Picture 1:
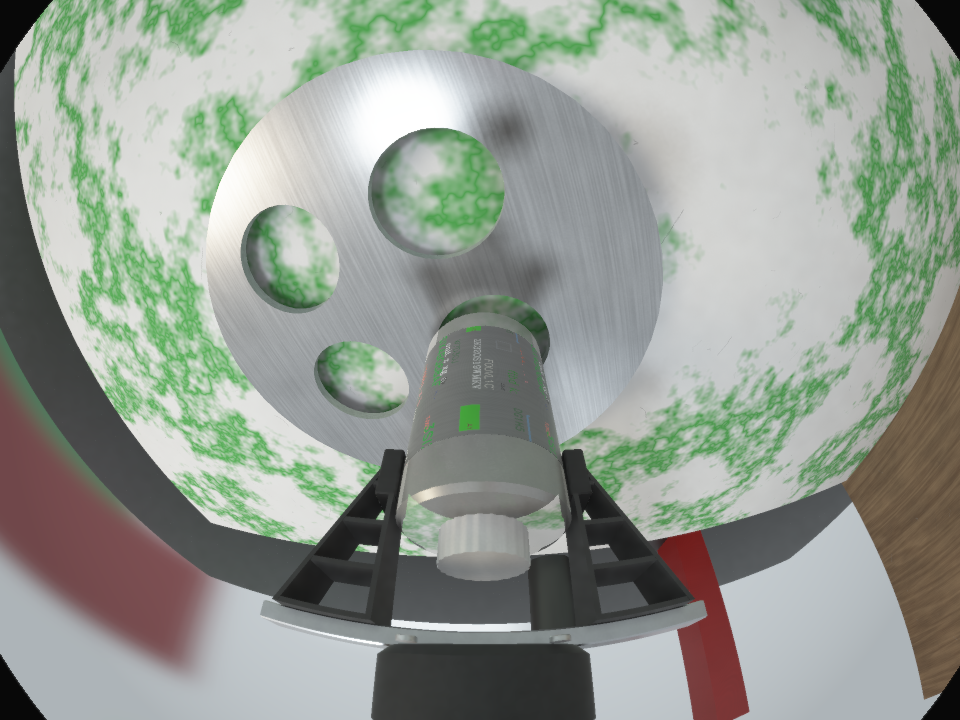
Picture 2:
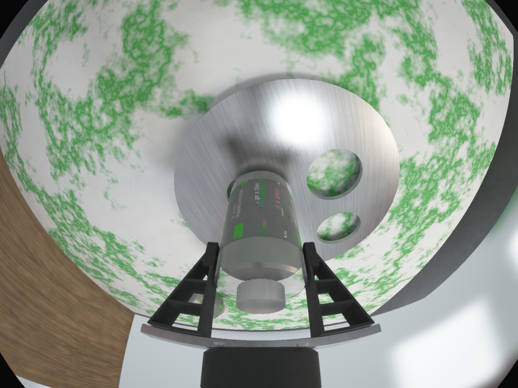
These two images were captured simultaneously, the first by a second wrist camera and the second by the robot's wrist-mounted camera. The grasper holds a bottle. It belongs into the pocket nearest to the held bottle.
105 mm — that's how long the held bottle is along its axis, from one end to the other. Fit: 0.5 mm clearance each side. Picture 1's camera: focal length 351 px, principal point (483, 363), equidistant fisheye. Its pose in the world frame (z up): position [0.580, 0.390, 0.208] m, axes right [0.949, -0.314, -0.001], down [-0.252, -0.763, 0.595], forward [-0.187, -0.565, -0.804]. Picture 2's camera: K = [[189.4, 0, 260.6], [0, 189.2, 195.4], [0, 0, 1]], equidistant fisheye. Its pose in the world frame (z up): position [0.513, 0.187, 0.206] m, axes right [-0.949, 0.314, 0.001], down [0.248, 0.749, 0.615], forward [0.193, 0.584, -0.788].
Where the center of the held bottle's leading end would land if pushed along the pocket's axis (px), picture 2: (260, 193)
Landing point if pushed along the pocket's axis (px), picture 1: (483, 354)
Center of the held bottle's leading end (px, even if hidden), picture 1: (483, 359)

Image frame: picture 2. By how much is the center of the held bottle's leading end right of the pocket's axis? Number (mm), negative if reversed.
4.8

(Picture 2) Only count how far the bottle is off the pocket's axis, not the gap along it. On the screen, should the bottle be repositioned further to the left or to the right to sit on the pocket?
It should be repositioned further to the left.
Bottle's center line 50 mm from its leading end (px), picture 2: (260, 236)

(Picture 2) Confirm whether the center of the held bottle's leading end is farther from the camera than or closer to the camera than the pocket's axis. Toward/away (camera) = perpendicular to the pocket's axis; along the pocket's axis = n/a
Closer
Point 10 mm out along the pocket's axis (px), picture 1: (493, 358)
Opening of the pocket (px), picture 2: (255, 197)
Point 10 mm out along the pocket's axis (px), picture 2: (255, 203)

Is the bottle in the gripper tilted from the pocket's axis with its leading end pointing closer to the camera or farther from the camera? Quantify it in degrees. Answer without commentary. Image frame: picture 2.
Farther, 1°

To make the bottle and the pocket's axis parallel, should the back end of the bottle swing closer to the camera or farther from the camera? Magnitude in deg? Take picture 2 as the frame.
Farther, 1°
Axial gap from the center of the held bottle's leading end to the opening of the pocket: 4.4 mm
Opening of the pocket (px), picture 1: (493, 346)
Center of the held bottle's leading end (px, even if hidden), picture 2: (260, 195)
